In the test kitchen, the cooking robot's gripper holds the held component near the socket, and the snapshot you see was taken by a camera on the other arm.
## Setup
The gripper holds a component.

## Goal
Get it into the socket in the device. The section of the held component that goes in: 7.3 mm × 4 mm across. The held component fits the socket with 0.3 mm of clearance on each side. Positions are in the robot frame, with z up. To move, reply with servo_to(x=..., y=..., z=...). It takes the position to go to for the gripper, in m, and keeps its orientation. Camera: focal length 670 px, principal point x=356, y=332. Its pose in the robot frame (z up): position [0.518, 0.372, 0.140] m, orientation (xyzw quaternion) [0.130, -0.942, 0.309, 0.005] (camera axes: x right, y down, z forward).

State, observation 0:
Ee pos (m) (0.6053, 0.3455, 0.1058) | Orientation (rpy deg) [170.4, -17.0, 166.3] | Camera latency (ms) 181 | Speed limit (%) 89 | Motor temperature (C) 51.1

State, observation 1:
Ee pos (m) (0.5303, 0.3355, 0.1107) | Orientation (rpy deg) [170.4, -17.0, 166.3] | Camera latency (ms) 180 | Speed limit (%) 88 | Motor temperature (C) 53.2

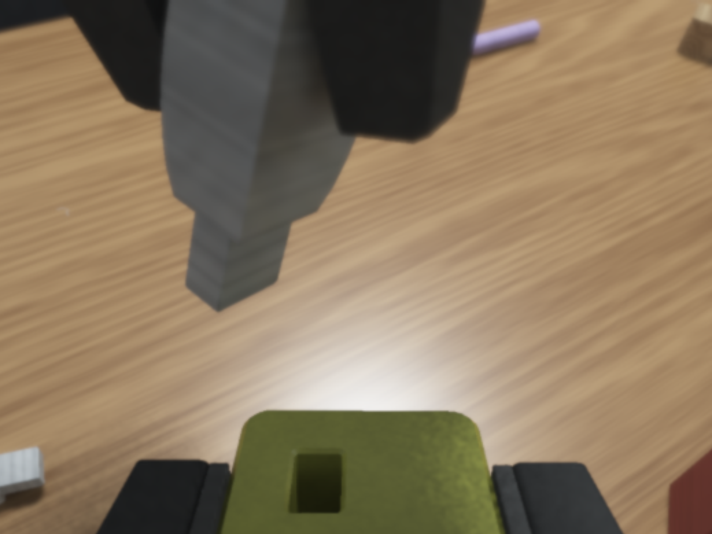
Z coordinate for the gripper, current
0.1107
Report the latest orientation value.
[170.4, -17.0, 166.3]
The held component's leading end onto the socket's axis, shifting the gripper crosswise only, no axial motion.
servo_to(x=0.5225, y=0.3388, z=0.1136)
